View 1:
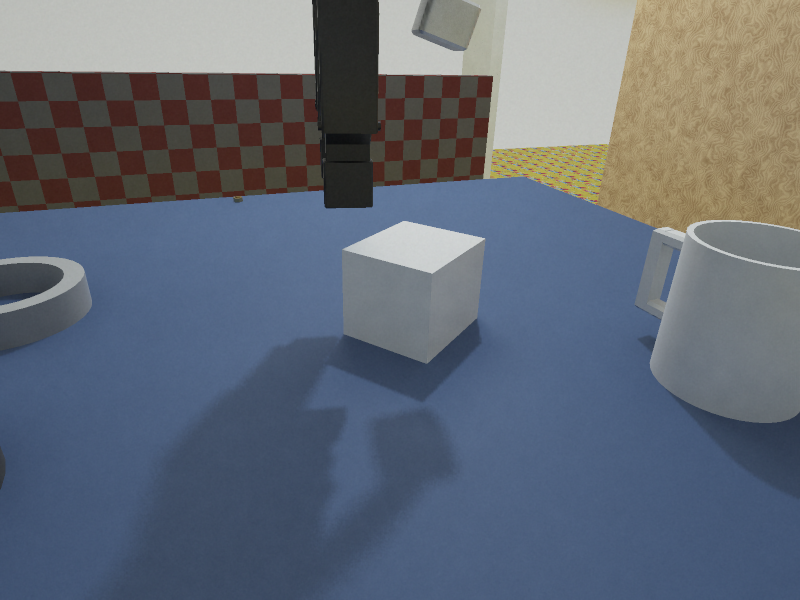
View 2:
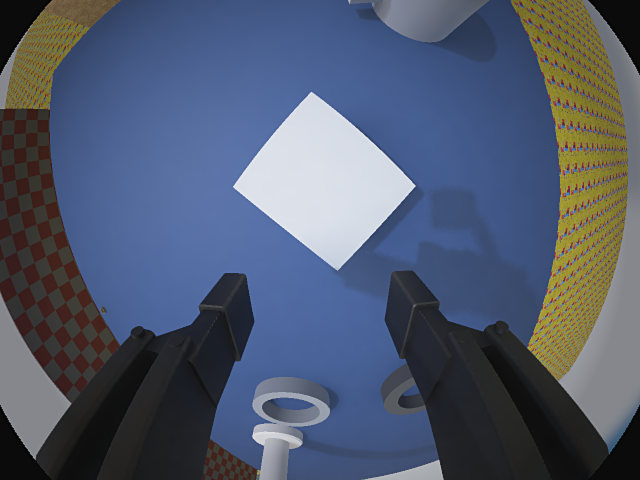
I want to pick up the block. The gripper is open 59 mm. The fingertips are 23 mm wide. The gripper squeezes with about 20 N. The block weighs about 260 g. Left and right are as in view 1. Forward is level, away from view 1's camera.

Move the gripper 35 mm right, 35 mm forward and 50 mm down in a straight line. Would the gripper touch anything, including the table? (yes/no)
yes
